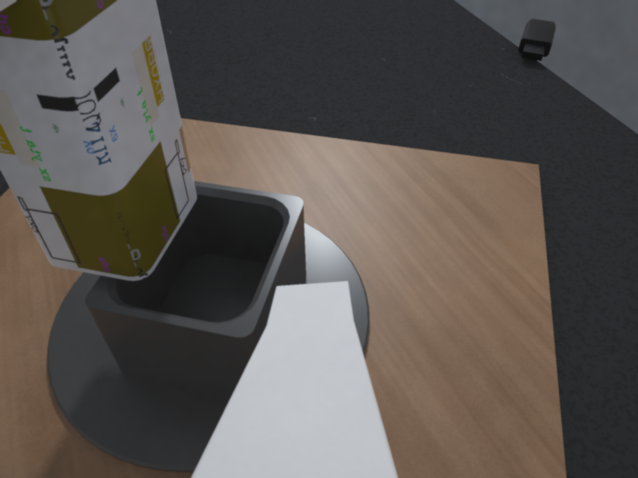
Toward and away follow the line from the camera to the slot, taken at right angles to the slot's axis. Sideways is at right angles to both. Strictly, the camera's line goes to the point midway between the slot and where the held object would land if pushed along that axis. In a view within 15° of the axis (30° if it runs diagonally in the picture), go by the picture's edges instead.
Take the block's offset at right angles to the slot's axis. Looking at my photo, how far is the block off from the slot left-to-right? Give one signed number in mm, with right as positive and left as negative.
-19 mm
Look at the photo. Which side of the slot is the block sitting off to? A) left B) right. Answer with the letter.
A
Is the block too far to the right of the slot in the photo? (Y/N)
N
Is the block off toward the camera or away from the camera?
away from the camera
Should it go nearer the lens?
Yes
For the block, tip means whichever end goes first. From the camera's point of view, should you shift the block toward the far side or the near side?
The near side
